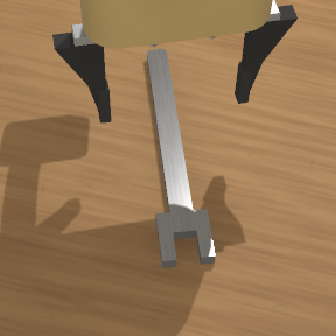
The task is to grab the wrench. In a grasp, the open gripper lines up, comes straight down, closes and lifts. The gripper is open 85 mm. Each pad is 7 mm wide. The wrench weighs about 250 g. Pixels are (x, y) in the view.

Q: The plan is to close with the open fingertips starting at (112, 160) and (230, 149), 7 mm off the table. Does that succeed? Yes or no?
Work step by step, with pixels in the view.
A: Way in: clear.
The fingers overlap it by 3 mm from their tips.
Width at the pads: 15 mm
Once gripped, the pads press on it head-on.
Weight: about 250 g
Center of mass: (172, 156), 0 mm horizontally from the middle of where it's gripped
The pads can hold that.
Answer: Yes
